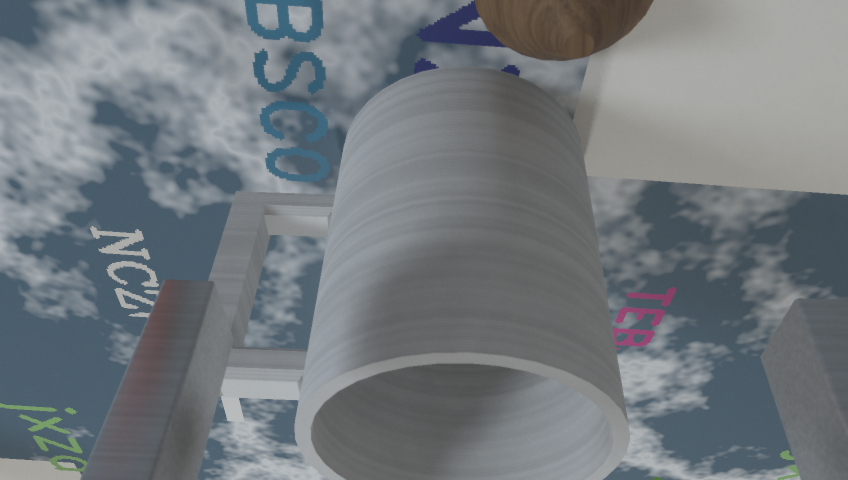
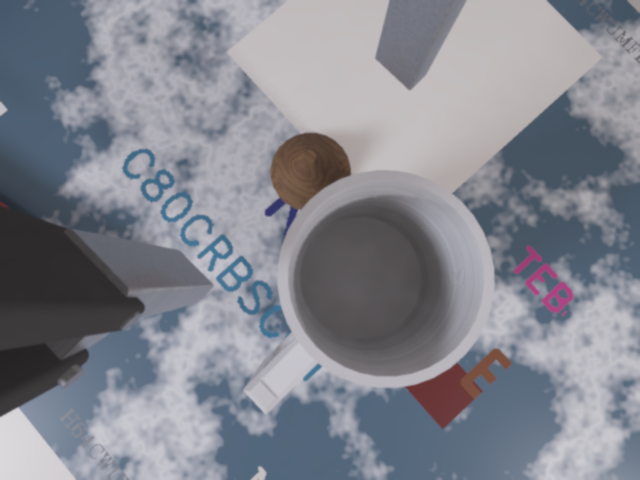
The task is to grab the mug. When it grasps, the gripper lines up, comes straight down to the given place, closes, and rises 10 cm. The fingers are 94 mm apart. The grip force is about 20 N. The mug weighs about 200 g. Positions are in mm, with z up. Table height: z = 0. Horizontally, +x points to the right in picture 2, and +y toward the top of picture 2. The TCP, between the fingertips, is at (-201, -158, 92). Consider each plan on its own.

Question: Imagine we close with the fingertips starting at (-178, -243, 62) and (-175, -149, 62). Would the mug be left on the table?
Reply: No

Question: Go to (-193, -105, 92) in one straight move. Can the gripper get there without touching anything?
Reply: Yes

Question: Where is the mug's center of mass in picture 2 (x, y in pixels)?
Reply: (358, 286)

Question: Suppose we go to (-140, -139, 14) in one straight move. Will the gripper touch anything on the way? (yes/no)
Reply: yes

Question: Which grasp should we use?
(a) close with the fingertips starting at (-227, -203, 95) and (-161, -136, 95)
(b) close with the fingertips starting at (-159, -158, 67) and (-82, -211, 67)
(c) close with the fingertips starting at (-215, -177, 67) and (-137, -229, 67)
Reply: (c)

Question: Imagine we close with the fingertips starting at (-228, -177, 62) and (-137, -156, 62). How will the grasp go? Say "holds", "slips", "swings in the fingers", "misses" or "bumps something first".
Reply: slips
